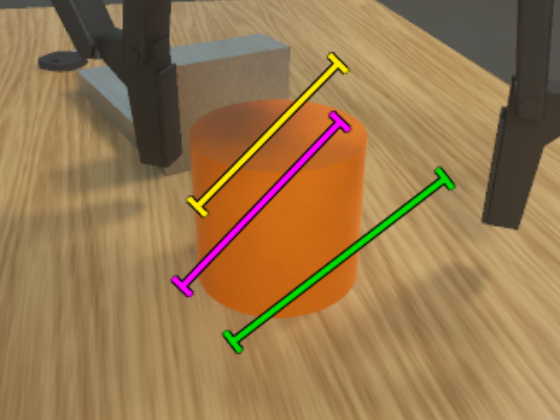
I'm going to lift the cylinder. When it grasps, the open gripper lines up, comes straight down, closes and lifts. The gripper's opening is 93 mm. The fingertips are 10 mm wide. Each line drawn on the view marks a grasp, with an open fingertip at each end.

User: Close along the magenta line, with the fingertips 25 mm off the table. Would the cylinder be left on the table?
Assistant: No
